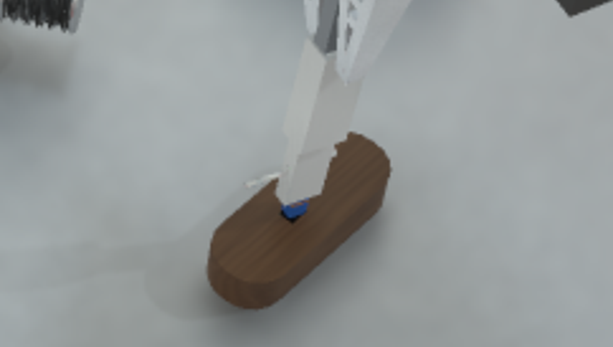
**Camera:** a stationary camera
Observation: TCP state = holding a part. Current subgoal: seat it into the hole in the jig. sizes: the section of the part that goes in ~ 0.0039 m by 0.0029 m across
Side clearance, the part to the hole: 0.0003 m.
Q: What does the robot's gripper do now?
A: Tilt the part's upper end 2° to the left and 5° toward the viewer, pivoting on its leading end. Turn it 19° anticlockwise, as seen from its upper end. Then push it straight in.

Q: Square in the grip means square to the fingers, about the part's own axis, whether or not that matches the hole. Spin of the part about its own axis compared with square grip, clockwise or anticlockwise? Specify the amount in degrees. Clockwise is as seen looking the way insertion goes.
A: Unclear from this view: somewhere between 13° clockwise and 25° anticlockwise. I'd look again from closer, or from another side.
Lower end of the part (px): (293, 210)
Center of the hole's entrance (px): (292, 211)
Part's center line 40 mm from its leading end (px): (330, 74)
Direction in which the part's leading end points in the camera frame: [-0.08, 0.74, 0.67]
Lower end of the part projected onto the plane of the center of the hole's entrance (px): (292, 212)
